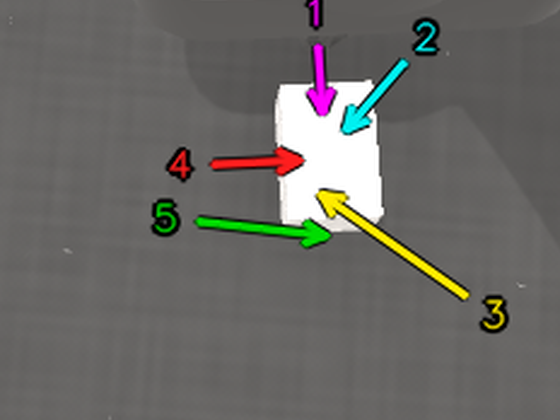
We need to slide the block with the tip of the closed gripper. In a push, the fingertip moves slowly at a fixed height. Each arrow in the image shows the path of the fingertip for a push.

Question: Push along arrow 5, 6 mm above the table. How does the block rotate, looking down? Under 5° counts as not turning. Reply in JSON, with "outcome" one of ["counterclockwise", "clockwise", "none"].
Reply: {"outcome": "counterclockwise"}

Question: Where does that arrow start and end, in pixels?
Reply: From (199, 221) to (325, 235)
